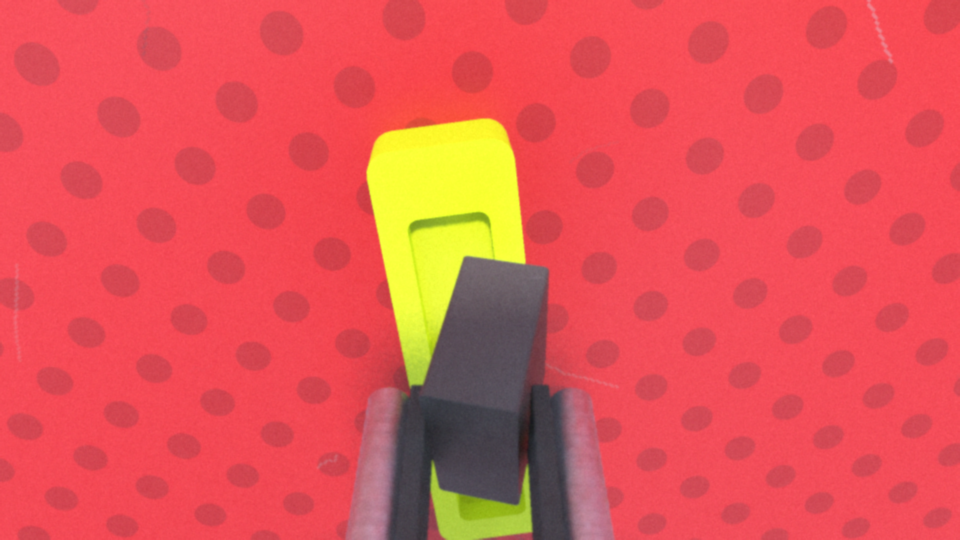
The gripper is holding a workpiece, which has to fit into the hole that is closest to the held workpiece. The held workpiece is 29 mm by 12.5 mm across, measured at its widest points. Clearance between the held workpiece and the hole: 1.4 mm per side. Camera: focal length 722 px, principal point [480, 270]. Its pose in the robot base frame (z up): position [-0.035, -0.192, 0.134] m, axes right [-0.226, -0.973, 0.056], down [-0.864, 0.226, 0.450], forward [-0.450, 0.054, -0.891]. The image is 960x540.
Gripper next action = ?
Swing the workpiece's tail end 18.1° to the right and 22.9° nearer to the camera, pivoting on its leading end. Twist it 6.3° anticlockwise, as seen from its tail end. Move the workpiece 7.7 mm to the left and 7.4 mm further from the camera. Then slide it straight in.
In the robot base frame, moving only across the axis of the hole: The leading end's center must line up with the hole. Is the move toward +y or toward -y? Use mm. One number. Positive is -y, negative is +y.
-8.6
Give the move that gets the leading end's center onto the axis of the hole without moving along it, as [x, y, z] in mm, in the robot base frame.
[-6.3, 8.6, 0.0]
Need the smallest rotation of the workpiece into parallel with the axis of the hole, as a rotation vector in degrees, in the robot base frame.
[21, 20, 0]
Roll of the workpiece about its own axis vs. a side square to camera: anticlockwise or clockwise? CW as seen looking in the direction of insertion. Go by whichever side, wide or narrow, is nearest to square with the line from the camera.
Anticlockwise
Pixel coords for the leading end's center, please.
[507, 320]
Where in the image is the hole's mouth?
[459, 291]
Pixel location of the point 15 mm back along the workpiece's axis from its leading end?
[486, 404]
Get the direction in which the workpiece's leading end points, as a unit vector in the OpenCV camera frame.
[0.22, -0.76, 0.61]
